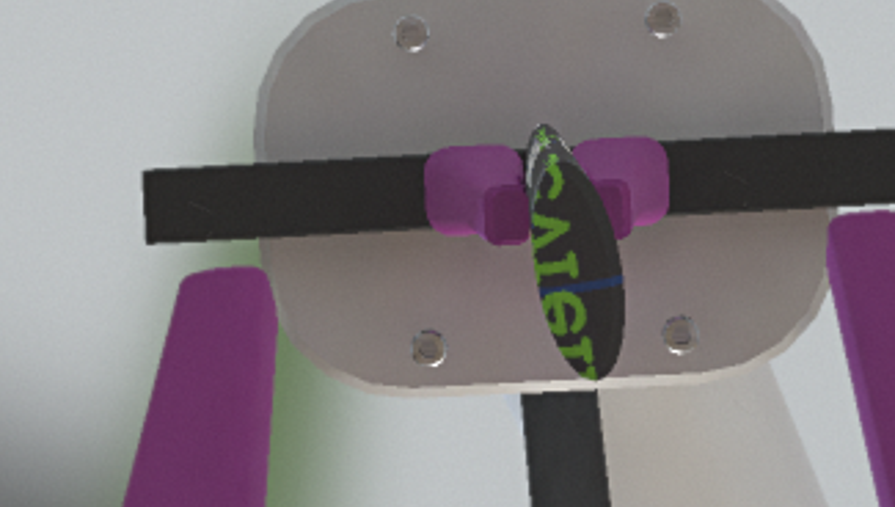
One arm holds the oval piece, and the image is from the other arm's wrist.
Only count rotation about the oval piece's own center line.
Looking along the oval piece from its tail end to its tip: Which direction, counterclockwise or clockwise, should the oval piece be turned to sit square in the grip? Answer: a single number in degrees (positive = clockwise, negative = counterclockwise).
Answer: -6
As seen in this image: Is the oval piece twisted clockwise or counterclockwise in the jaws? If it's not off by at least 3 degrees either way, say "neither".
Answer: Counterclockwise
